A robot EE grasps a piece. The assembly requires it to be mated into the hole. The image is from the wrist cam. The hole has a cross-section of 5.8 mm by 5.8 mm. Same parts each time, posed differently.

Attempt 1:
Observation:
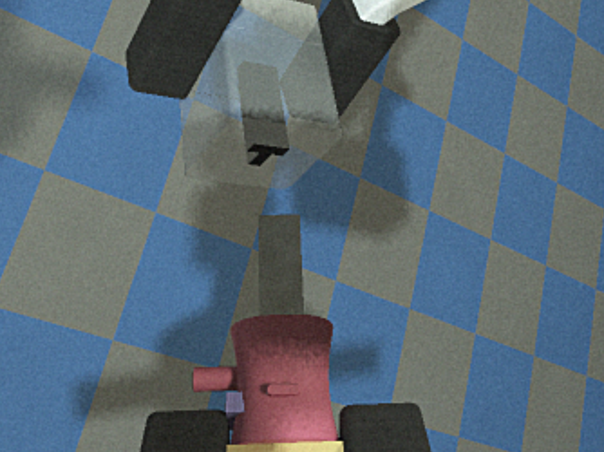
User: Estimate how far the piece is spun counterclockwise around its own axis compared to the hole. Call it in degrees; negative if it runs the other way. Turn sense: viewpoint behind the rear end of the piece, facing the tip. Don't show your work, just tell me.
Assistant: +29
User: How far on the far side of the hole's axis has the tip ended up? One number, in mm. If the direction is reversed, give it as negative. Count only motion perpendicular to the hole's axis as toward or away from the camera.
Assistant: -1.3
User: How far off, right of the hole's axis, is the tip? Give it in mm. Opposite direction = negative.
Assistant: +1.0
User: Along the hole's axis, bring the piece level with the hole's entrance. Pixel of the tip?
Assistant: (269, 150)

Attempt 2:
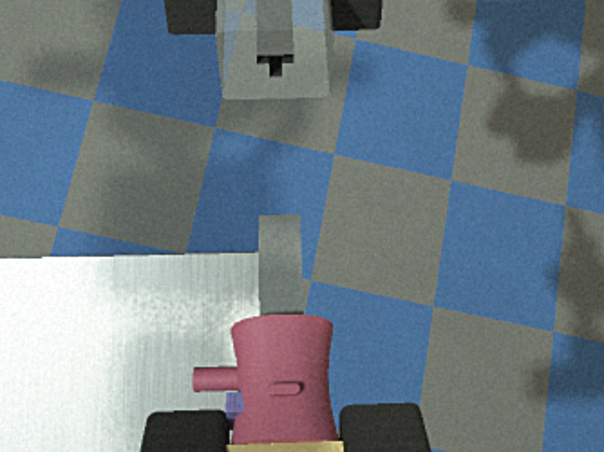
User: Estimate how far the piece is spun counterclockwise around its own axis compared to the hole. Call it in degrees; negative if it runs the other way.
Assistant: 0
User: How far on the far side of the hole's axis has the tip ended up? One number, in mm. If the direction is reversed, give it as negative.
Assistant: 0.0
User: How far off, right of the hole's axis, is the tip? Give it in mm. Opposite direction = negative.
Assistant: 0.0
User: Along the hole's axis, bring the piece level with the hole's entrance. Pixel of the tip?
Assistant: (275, 66)

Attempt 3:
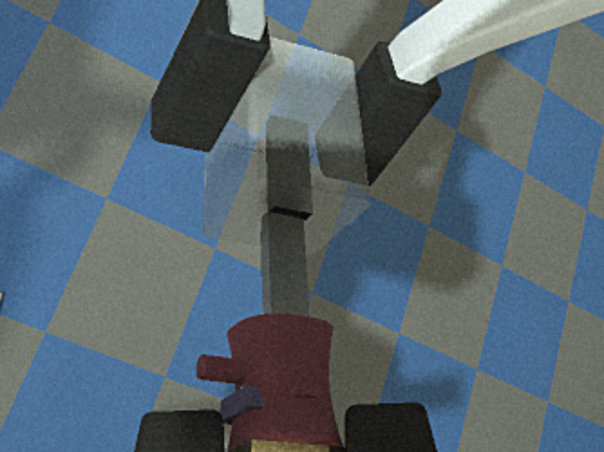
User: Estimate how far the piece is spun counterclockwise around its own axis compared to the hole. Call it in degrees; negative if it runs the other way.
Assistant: -4
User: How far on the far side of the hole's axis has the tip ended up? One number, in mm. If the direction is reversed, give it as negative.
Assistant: -0.4
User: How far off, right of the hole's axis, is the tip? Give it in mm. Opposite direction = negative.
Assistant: -1.2
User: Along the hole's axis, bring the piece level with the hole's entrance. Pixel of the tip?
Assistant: (275, 218)

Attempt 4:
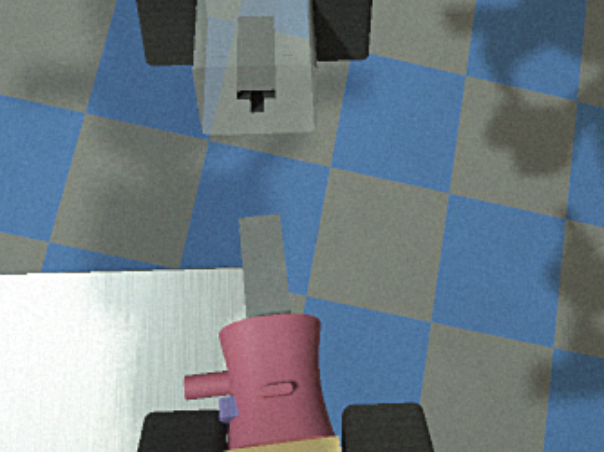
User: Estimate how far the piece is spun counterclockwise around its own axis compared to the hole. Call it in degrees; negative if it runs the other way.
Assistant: 0
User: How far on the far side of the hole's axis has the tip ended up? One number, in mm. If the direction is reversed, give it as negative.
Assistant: +1.3
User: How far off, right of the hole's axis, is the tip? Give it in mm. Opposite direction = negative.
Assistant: +0.3
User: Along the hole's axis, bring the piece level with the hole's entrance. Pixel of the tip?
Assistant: (259, 106)

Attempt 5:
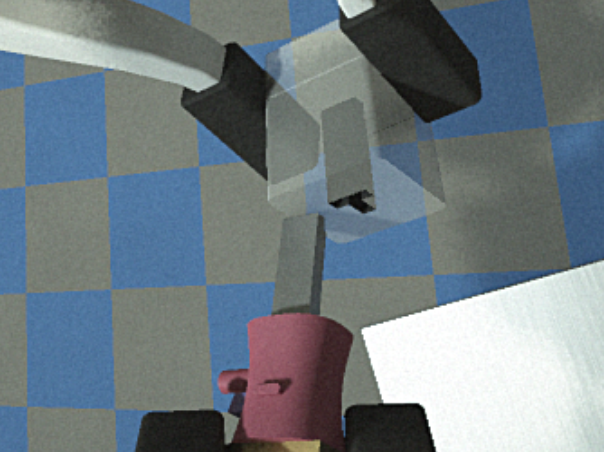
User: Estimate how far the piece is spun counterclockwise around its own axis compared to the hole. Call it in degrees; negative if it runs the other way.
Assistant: -5
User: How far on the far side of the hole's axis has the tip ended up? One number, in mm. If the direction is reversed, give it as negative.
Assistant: +3.4
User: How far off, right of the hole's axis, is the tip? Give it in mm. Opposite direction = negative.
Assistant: -6.6
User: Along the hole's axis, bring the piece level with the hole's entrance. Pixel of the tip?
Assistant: (310, 219)

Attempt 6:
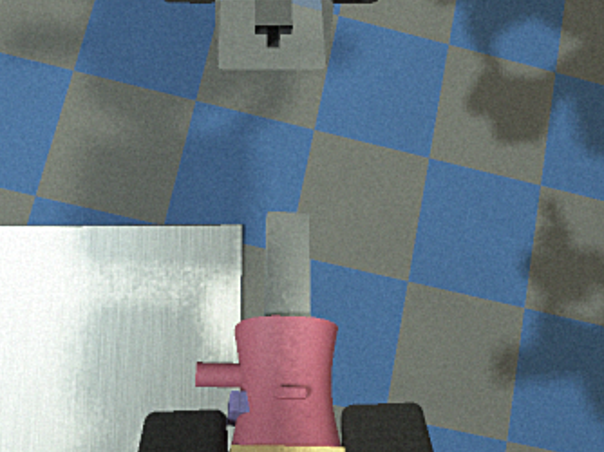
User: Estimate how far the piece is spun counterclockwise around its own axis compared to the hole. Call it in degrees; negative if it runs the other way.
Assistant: -4
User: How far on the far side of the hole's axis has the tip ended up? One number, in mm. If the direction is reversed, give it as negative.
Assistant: +1.7
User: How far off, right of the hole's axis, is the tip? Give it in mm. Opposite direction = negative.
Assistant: +1.1
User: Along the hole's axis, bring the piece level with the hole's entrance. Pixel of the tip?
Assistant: (280, 43)

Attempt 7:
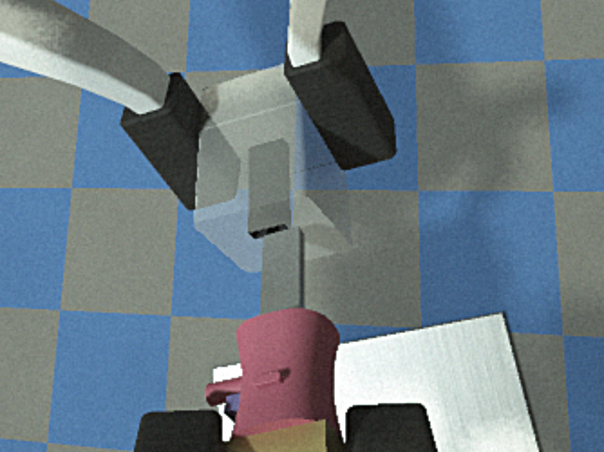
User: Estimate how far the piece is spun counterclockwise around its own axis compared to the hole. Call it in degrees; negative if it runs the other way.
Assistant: 0
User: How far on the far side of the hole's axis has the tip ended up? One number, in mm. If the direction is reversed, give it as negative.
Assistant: -2.3
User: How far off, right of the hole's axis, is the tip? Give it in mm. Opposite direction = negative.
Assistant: +2.0
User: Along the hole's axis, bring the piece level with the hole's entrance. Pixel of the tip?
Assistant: (288, 229)

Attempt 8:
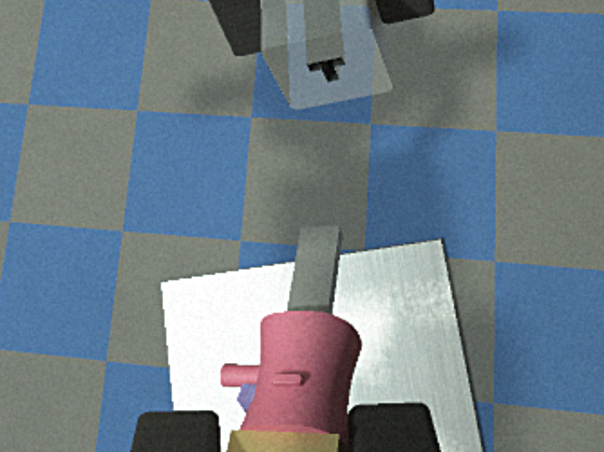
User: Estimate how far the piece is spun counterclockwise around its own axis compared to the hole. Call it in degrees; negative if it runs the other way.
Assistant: +1
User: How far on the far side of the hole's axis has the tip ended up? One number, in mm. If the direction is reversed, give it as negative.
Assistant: +0.5
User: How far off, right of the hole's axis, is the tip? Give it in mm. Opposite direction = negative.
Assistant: -2.3
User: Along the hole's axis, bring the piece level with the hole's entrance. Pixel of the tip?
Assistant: (315, 73)
